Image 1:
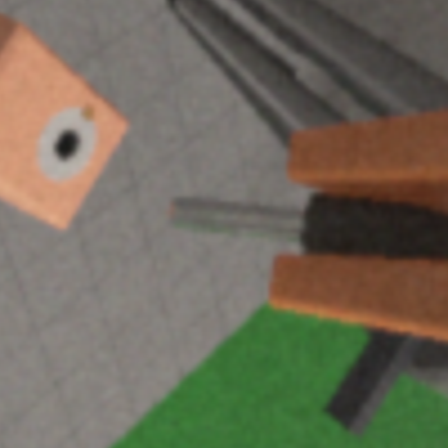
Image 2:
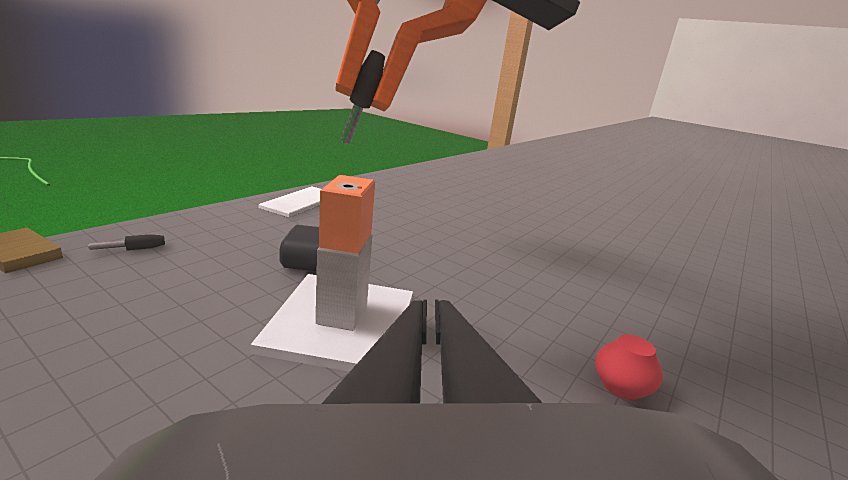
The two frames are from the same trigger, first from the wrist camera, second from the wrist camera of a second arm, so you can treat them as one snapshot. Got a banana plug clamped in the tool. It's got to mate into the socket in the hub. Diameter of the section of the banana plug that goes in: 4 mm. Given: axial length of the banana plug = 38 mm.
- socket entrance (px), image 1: [67, 144]
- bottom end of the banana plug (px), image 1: [173, 211]
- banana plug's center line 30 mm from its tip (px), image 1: [407, 237]
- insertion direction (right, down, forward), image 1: [-0.83, -0.38, 0.40]
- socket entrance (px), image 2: [348, 186]
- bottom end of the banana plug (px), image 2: [345, 142]
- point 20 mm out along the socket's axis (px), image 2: [350, 140]
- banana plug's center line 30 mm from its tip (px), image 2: [370, 74]
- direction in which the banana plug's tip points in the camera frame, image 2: [-0.41, 0.74, 0.53]
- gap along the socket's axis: 19.2 mm
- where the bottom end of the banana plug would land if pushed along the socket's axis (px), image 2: [343, 186]
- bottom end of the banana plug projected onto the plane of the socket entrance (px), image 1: [65, 160]

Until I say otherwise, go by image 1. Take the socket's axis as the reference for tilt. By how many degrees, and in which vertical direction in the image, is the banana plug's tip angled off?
17° down

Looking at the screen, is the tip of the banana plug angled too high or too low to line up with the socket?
Too low

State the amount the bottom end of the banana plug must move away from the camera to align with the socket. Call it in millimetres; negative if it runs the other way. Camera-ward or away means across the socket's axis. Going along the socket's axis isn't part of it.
-1.0

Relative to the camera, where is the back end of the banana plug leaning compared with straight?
Away from the camera

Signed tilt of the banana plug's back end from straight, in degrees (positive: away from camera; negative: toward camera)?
+13°
